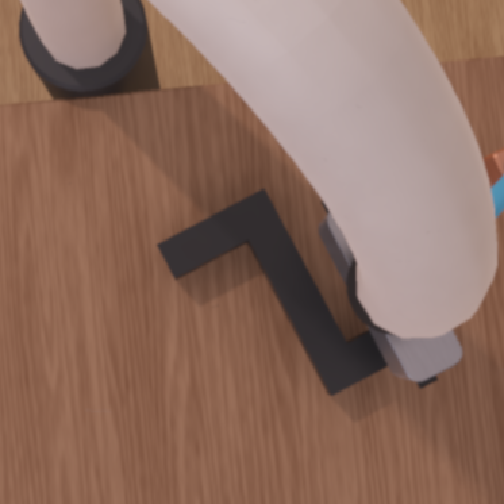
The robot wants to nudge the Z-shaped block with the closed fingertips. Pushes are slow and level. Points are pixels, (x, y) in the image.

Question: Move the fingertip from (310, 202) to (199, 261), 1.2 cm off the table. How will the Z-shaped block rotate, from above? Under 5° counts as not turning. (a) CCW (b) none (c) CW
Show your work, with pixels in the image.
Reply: In the image, it goes mostly left.
The center of mass is at (296, 292).
The push's line passes above the center of mass.
Pushing left, above the center of mass, turns it counterclockwise.
Answer: a
